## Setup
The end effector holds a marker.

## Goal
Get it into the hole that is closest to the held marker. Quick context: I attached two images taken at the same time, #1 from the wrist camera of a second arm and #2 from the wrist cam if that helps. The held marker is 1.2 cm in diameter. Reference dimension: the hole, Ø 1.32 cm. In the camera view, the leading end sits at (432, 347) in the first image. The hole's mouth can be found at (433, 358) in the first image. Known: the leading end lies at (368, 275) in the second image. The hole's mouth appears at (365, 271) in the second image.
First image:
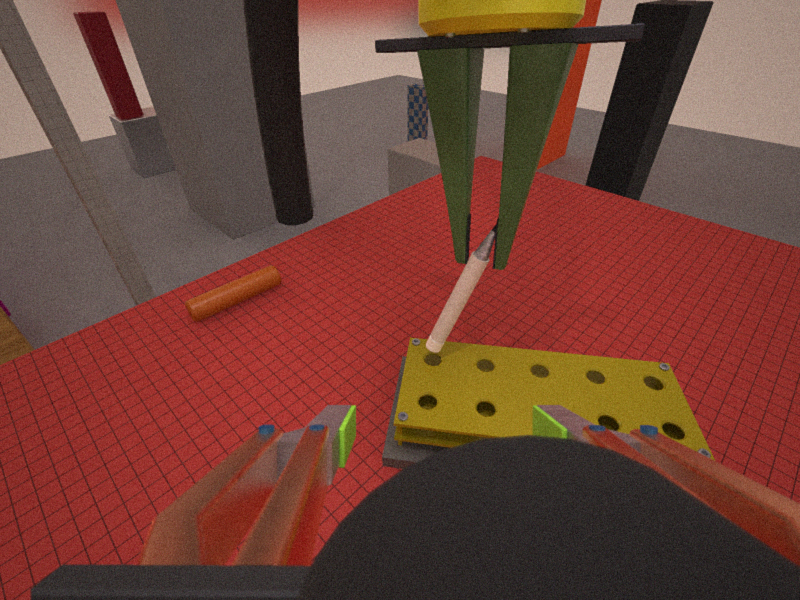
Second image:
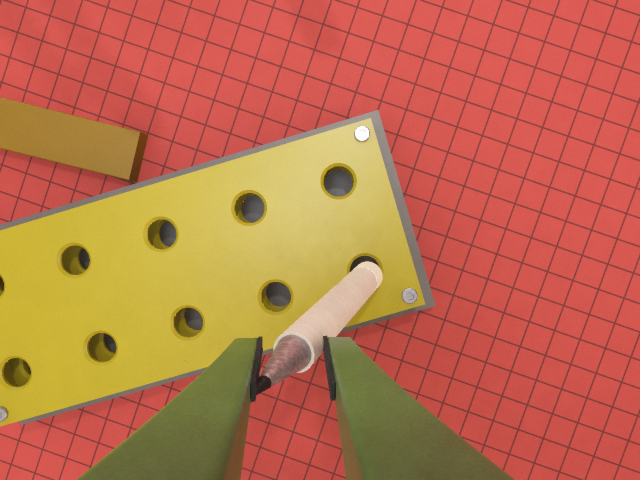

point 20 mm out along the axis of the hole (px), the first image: (434, 340)
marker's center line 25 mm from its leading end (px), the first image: (445, 323)
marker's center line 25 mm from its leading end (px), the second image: (352, 292)
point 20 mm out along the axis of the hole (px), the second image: (367, 275)
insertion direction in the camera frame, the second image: [0.04, -0.03, 1.00]
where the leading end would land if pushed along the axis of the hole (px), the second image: (367, 272)
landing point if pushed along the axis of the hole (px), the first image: (432, 357)

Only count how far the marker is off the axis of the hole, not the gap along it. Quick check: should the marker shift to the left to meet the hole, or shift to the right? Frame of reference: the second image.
It should shift to the left.

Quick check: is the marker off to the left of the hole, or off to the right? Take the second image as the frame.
It's off to the right.

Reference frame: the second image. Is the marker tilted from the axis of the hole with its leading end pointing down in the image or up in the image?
up

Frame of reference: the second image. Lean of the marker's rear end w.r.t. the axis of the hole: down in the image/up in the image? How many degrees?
10° down

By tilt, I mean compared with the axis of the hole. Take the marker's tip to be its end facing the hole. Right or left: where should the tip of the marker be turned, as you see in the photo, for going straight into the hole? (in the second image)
left

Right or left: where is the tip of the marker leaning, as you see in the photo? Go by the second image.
right

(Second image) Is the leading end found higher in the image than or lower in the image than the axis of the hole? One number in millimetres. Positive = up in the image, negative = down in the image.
-0.7

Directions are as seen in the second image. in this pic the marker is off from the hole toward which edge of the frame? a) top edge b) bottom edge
b
